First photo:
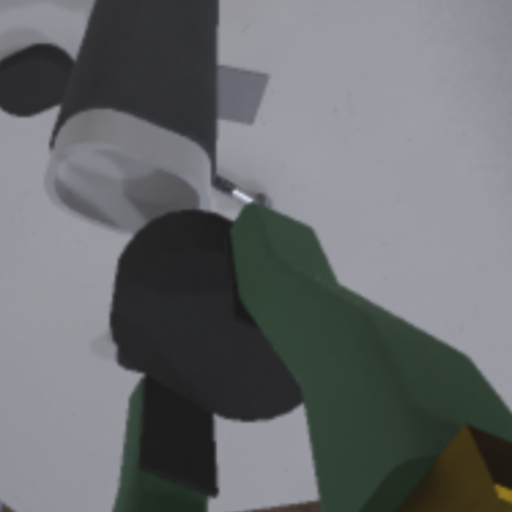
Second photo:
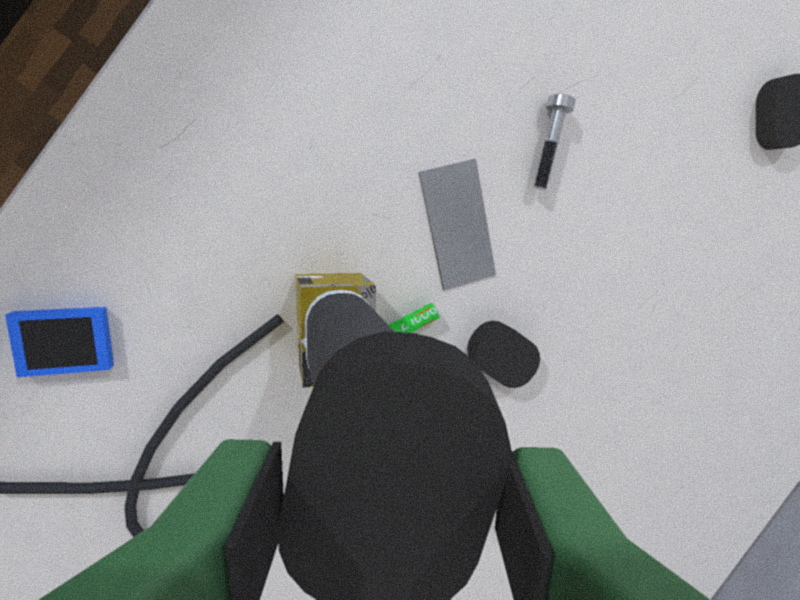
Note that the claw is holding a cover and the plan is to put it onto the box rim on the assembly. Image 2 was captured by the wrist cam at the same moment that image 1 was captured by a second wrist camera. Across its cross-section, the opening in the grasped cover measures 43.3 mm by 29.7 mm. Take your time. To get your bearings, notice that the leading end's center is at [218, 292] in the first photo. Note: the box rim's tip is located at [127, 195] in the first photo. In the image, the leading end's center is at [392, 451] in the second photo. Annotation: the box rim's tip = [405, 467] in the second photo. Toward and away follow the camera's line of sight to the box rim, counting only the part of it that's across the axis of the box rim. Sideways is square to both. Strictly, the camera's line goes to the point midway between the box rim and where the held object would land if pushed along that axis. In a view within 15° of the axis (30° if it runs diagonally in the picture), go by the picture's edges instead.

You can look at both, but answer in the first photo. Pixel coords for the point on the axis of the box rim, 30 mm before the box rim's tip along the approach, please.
[109, 306]
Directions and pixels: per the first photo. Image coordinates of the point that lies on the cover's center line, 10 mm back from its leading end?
[221, 327]
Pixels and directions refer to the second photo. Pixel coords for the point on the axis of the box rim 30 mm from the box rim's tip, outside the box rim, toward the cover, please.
[451, 556]
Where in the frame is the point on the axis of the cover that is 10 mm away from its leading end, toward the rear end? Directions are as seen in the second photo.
[391, 488]
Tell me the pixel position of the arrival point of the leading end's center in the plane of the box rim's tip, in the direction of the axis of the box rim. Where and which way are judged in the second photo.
[364, 394]
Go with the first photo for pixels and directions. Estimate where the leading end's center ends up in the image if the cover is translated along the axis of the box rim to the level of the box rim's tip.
[219, 198]
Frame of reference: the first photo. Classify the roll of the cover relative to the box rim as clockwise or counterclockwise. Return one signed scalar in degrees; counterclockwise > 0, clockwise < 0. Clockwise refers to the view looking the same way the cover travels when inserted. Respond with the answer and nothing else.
-11
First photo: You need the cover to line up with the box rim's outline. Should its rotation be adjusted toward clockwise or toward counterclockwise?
It should be adjusted toward counterclockwise.
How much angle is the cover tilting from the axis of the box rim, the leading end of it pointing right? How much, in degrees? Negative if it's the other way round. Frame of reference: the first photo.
-2
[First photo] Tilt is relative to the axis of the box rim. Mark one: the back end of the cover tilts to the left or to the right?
right
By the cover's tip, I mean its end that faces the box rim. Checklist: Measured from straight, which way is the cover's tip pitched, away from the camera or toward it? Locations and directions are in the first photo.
The tip is pitched 16° away from the camera.
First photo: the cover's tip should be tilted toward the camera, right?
yes
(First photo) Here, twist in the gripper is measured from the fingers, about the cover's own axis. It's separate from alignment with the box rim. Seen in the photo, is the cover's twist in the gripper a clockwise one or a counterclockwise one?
It's a clockwise twist.
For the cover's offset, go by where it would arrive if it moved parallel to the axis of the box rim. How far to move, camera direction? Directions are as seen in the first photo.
2 mm away from the camera.
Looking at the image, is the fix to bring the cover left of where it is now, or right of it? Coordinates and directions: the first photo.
The fix is to bring it left.
